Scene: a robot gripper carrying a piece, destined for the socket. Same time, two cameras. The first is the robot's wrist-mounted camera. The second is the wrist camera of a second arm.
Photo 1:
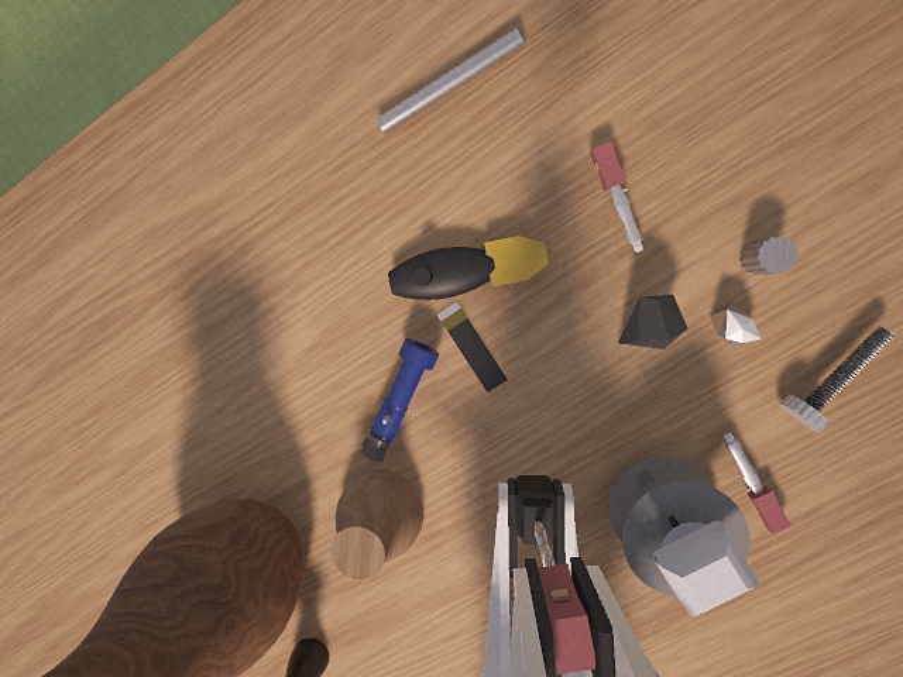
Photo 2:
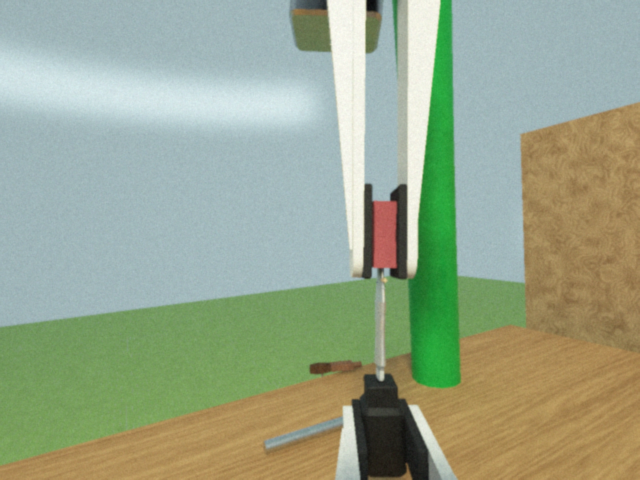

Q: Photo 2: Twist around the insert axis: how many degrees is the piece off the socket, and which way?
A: 10°, counterclockwise

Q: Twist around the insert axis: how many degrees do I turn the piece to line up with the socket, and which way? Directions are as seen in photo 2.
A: 10°, clockwise

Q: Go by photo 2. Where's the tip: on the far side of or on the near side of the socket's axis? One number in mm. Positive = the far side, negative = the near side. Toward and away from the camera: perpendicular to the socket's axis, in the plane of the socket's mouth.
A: -0.2

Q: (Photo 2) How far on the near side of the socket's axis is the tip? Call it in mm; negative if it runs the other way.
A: 0.2

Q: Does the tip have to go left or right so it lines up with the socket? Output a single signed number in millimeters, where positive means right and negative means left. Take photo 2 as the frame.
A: 0.0

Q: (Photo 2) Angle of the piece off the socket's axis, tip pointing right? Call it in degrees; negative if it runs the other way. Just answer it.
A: -2

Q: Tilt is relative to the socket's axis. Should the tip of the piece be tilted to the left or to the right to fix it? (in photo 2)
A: The tip should be tilted to the right.
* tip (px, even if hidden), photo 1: (538,526)
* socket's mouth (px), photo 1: (538,525)
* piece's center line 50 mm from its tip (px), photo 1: (571,640)
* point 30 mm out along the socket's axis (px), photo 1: (547,582)
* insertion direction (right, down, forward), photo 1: [0.11, -0.03, 0.99]
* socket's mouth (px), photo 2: (379,379)
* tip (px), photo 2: (379,379)
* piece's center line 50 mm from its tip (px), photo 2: (380,207)
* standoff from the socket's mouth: 0.2 mm
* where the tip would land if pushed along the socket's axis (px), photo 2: (379,380)
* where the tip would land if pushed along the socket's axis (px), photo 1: (538,526)
